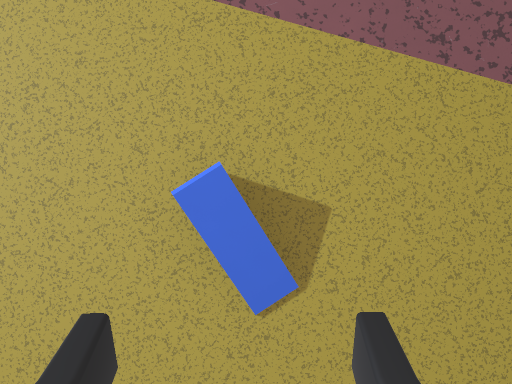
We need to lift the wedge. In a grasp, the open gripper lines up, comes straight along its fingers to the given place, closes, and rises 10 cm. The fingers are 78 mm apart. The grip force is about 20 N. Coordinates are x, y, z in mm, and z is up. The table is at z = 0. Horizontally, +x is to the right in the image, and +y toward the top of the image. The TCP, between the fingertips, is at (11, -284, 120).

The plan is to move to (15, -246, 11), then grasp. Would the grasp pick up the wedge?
Yes.
